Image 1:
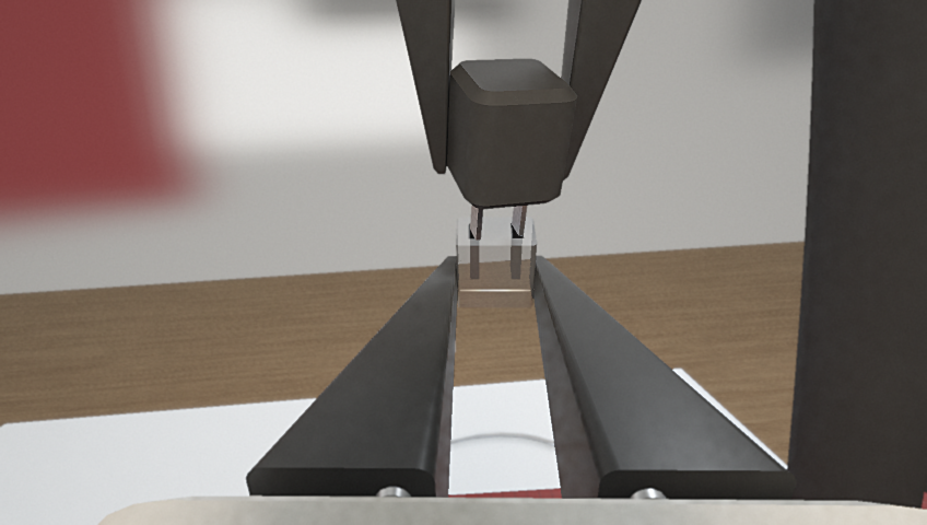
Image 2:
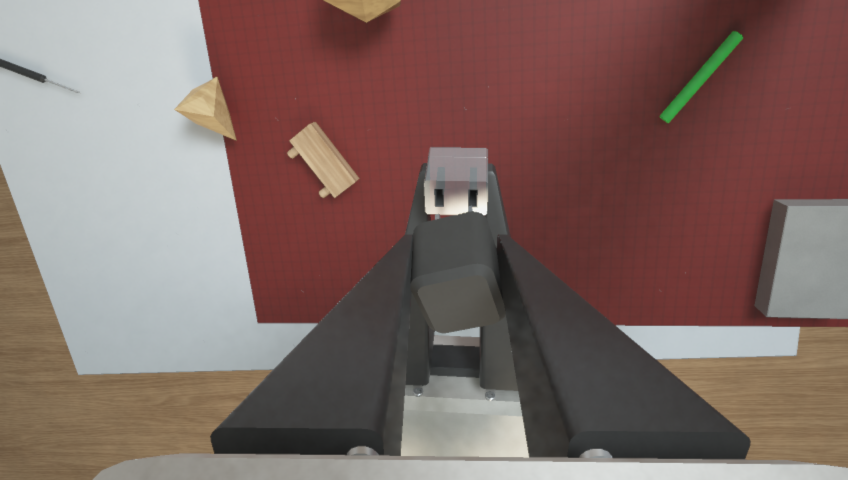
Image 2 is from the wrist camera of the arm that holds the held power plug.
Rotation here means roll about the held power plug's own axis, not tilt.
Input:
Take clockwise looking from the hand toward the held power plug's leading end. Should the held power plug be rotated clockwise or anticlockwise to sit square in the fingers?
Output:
clockwise

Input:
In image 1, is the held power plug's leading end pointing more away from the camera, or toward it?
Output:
away

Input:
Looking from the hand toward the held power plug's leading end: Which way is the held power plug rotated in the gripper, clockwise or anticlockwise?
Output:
anticlockwise
